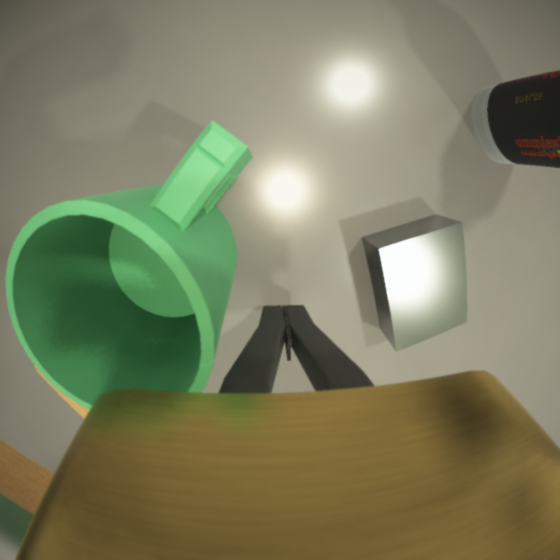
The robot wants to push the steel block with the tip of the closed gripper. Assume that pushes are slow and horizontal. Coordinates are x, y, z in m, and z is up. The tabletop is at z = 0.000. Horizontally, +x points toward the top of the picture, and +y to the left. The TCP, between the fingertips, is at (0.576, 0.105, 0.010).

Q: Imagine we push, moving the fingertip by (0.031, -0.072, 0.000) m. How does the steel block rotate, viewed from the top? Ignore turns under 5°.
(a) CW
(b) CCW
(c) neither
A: a

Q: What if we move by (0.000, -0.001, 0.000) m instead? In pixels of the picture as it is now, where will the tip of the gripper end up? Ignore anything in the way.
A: (285, 314)
